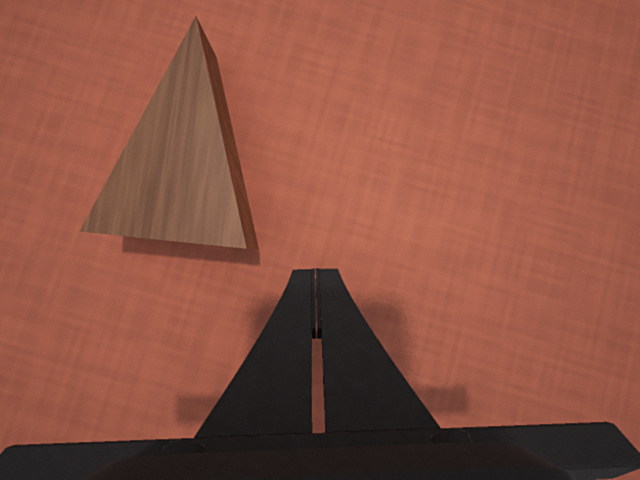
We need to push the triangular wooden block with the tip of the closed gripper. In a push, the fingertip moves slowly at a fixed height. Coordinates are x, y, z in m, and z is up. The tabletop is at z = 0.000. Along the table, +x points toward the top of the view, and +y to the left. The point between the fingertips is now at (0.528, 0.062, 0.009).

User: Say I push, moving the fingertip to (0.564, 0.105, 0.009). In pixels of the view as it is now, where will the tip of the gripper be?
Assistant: (191, 171)

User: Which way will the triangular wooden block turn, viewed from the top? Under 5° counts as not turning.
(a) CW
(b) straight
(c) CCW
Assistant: a

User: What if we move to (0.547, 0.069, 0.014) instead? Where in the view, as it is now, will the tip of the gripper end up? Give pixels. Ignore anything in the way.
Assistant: (294, 216)

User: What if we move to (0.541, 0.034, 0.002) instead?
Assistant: (386, 237)

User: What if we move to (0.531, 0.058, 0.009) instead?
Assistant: (325, 265)
